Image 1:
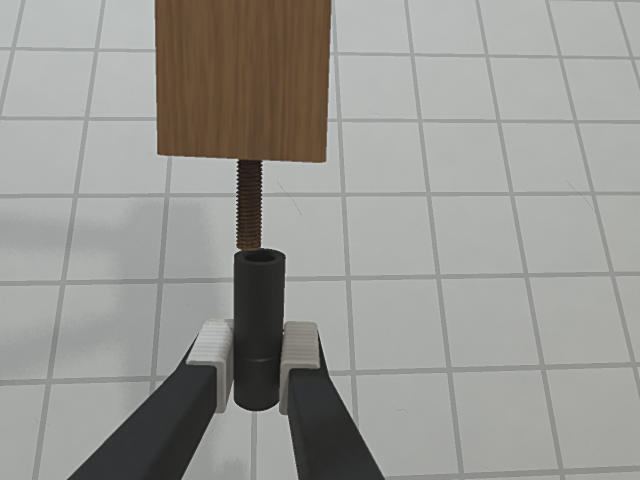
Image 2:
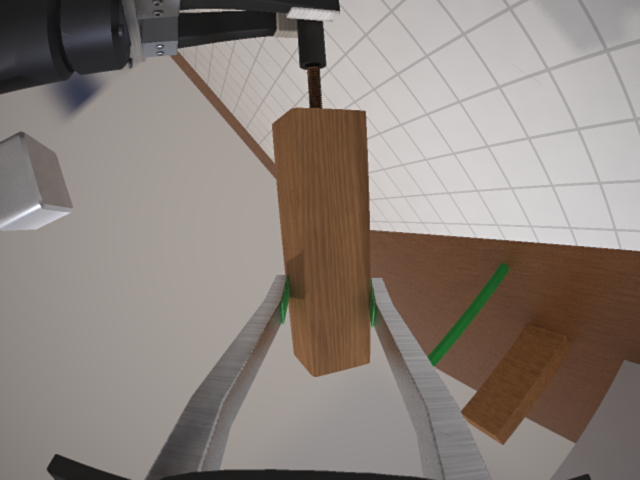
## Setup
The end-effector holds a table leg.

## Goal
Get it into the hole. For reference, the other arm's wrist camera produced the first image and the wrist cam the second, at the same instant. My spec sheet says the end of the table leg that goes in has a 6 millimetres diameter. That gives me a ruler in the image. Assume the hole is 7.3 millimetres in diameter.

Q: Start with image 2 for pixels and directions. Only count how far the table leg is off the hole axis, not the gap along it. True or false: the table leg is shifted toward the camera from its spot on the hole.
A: True
